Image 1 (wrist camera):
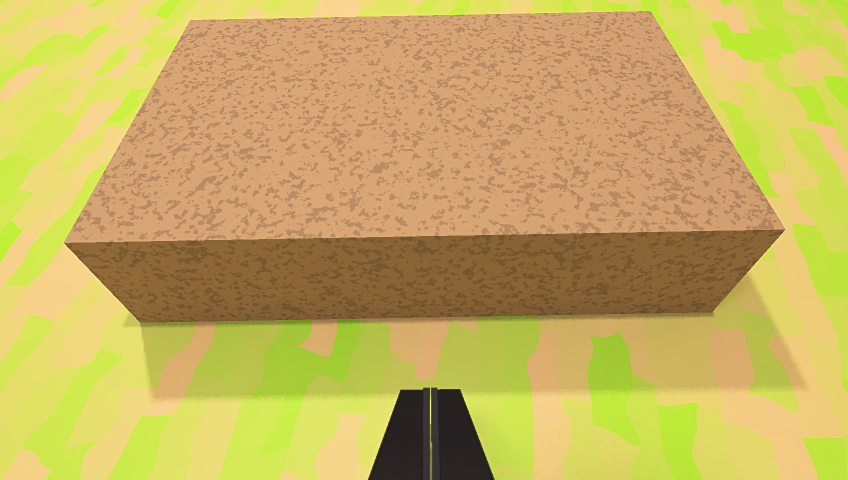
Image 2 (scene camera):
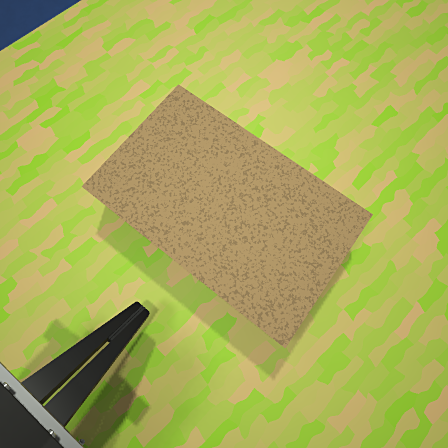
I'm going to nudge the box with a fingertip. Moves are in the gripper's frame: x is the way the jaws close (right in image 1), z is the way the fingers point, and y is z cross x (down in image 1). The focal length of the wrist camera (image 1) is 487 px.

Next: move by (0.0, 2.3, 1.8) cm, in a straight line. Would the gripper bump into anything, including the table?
No.

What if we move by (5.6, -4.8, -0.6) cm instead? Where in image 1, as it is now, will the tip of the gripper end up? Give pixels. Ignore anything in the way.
(691, 211)

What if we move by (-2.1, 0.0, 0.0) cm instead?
(346, 400)
